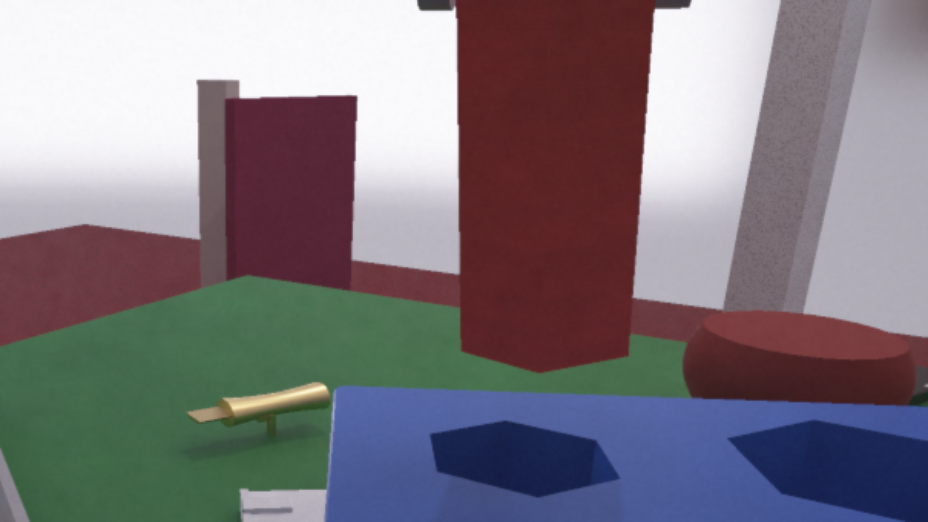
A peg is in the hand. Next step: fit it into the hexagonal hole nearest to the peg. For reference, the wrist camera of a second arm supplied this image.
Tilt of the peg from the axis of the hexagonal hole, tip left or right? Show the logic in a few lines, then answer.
Tip at (545, 336)
30 mm back along its center line: (551, 153)
If it were straight, that would be at (567, 149)
The difference has a component of 15.7 px left
At about 6.65 px/mm, that's 15.7 / 6.65 = 2.4 mm
Its top leans asin(2.4 / 30) = 5° that way, so its tip points right
Answer: Right
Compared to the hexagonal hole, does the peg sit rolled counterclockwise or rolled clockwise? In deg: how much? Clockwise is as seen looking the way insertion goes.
Clockwise, 14°
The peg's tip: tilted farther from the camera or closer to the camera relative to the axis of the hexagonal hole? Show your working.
If it were straight, the peg would be seen about 75° from end-on
It's seen about 68° from end-on
Its top leans 75 - 68 = 7° closer to the camera, so its tip points farther from the camera
Answer: Farther
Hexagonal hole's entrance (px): (520, 455)
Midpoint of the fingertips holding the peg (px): (551, 5)
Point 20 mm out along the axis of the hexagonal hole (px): (532, 345)
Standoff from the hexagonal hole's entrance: 21.6 mm
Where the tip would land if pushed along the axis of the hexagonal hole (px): (531, 454)
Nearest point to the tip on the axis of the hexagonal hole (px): (533, 336)
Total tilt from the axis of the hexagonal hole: 9°
